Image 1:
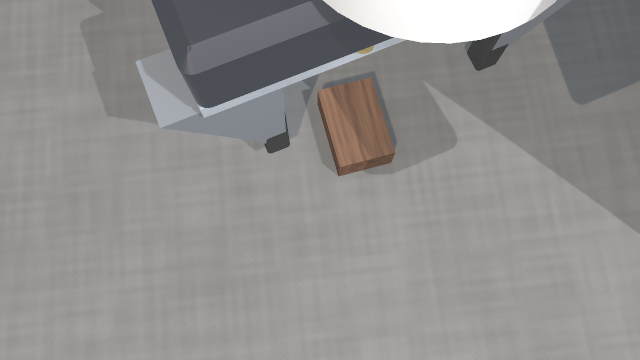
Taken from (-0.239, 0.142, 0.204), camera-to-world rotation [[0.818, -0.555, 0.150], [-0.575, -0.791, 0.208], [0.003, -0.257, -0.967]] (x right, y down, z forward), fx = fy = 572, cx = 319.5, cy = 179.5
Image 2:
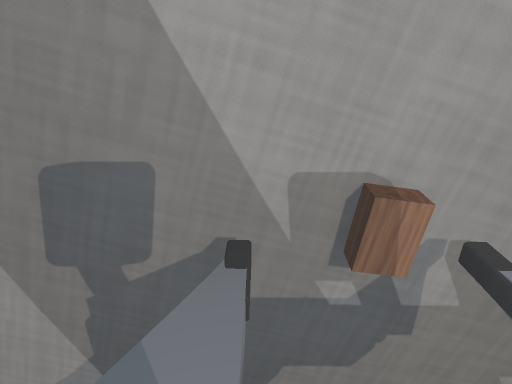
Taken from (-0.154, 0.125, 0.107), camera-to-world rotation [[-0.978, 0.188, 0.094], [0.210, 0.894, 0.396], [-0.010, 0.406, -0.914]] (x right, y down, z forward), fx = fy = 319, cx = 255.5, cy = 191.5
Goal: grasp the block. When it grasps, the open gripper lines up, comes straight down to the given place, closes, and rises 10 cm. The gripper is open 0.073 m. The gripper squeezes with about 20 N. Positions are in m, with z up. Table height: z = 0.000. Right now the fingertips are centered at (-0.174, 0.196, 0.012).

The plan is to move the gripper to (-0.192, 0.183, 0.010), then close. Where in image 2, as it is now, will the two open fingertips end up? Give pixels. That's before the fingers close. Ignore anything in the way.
(294, 204) and (511, 206)

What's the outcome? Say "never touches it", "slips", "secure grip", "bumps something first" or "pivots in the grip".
secure grip

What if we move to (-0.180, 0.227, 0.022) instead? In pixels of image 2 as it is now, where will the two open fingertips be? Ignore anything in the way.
(285, 333) and (489, 335)
